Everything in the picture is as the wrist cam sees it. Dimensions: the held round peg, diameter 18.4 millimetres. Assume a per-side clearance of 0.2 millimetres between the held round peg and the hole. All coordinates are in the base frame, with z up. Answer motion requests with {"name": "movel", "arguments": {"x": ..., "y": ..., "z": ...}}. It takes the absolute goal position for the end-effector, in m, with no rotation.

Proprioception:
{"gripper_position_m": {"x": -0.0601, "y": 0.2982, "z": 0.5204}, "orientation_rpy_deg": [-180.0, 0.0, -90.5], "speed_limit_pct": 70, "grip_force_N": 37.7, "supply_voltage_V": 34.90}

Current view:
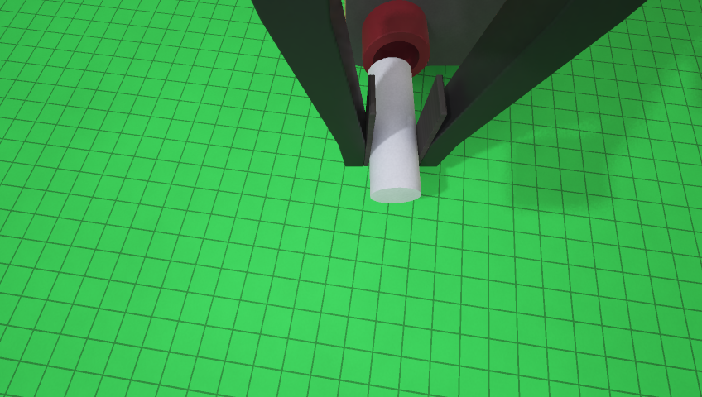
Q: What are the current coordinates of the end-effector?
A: {"x": -0.0601, "y": 0.2982, "z": 0.5204}
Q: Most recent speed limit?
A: 70%
